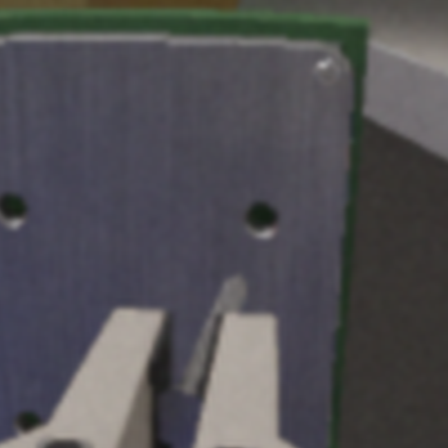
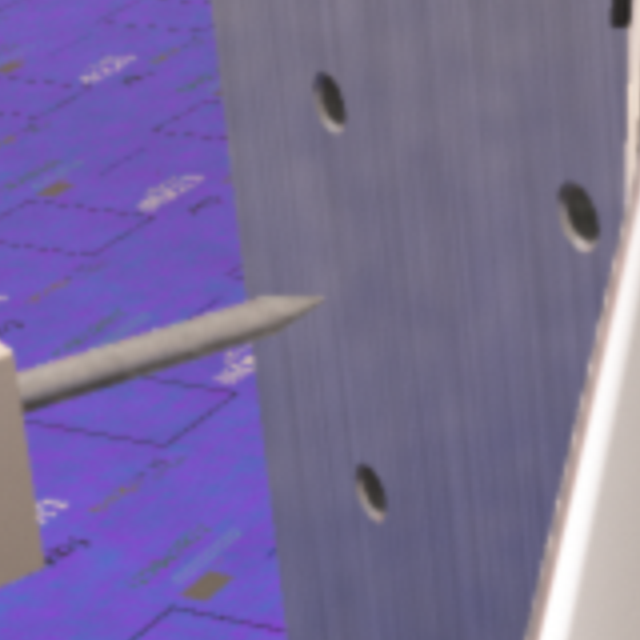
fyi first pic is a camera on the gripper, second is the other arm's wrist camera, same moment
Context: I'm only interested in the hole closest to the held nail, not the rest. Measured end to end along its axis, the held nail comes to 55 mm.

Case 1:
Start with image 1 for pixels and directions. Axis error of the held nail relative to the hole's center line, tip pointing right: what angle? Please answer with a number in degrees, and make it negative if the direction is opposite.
2.2
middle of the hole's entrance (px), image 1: [261, 219]
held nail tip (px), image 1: [241, 275]
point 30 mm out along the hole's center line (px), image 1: [245, 269]
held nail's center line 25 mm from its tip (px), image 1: [217, 331]
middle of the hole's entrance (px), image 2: [577, 216]
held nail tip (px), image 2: [322, 299]
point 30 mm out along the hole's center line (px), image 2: [354, 291]
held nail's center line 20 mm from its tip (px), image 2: [152, 352]
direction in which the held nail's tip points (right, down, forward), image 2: [0.83, -0.22, 0.52]
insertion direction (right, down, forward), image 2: [0.80, -0.22, 0.55]
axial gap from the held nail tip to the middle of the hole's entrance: 34 mm
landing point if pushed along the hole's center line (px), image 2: [576, 214]
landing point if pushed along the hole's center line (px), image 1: [259, 218]
